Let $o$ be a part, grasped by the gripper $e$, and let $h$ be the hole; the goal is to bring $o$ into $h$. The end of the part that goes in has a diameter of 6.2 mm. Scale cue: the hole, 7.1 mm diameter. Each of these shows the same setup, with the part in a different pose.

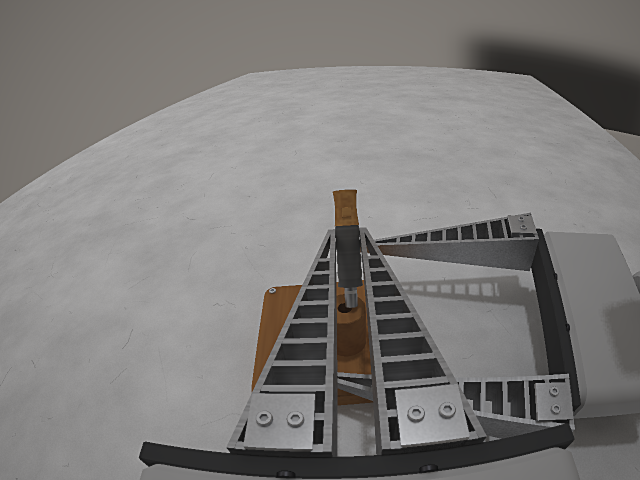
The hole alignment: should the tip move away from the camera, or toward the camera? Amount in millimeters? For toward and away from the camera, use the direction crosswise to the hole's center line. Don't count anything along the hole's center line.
away, 1.0 mm
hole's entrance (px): (344, 307)
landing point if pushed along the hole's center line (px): (351, 308)
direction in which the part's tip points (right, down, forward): [0.06, 1.00, 0.03]

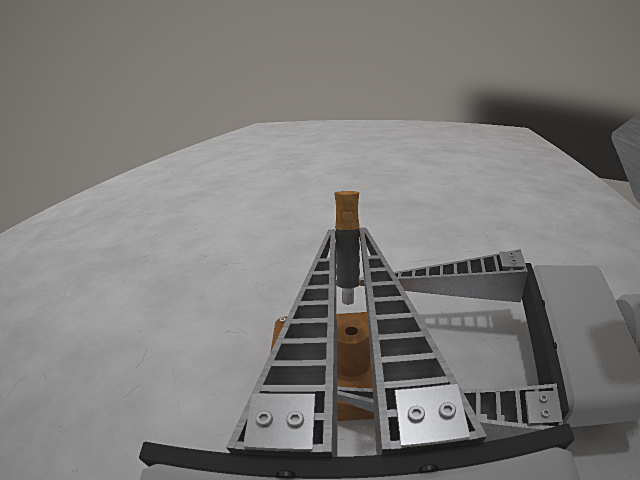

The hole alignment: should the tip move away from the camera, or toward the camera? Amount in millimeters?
away, 0.7 mm
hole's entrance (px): (351, 330)
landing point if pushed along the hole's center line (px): (348, 331)
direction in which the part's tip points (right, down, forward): [0.03, 0.96, 0.27]

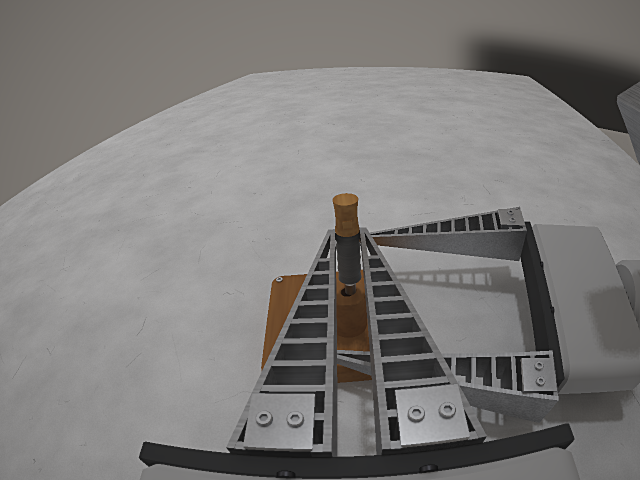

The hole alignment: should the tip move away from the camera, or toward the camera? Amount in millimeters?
toward, 0.3 mm
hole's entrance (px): (347, 292)
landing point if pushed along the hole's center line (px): (350, 291)
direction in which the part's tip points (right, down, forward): [0.09, 0.82, 0.56]

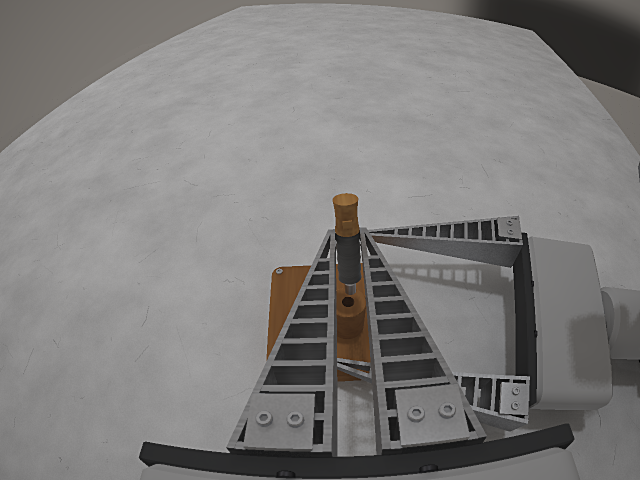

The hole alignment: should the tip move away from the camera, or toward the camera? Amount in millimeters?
away, 1.3 mm
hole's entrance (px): (348, 301)
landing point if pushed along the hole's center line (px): (350, 303)
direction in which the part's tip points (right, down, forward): [0.09, 0.82, 0.56]

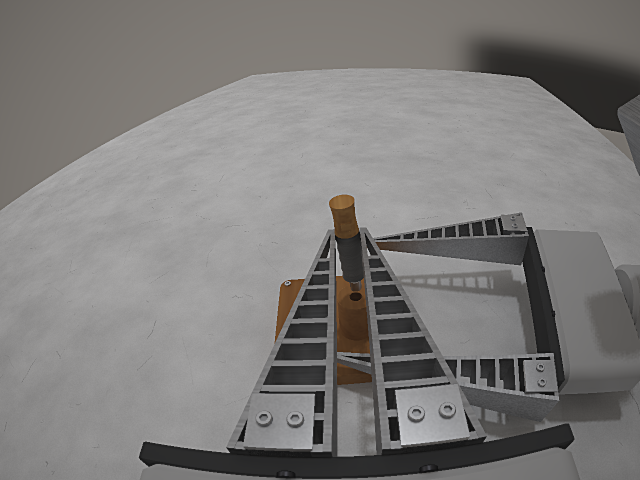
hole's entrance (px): (355, 296)
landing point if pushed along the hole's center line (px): (356, 296)
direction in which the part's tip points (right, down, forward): [0.18, 0.77, 0.61]

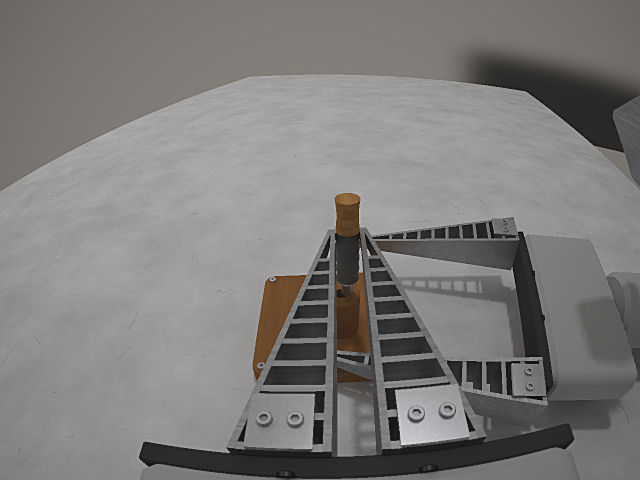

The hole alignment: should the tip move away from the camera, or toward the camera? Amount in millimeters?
away, 1.3 mm
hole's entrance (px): (340, 293)
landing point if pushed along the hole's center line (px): (347, 294)
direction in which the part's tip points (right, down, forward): [0.04, 0.84, 0.55]

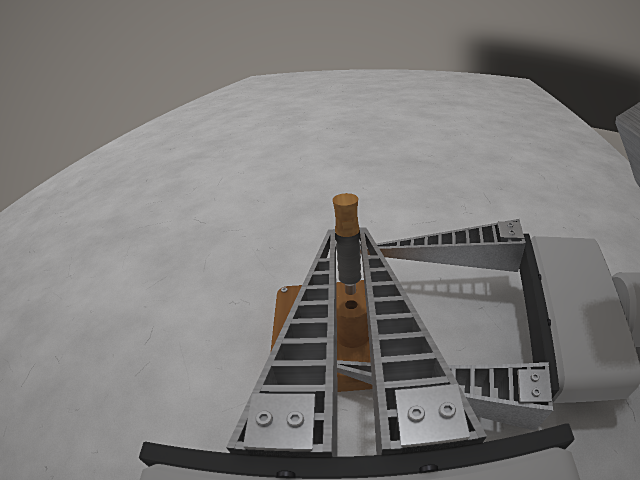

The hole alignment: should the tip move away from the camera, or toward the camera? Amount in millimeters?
0.0 mm
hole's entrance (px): (351, 304)
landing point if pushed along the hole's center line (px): (351, 304)
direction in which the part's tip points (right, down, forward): [0.09, 0.82, 0.56]

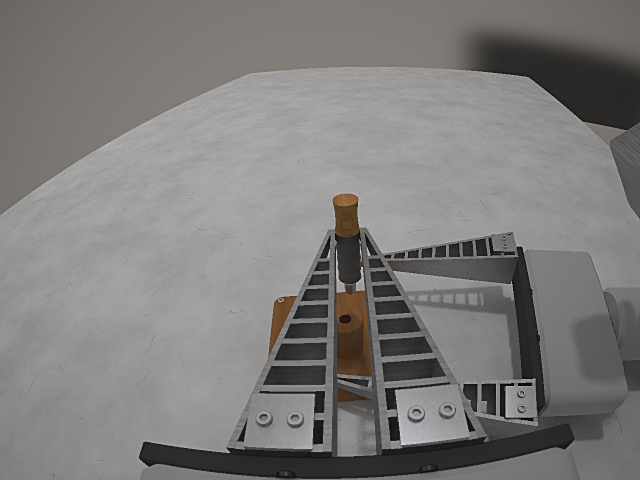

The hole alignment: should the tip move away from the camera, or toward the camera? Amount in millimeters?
toward, 2.2 mm
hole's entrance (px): (345, 319)
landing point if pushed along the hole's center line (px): (351, 315)
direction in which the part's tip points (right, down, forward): [0.09, 0.81, 0.57]
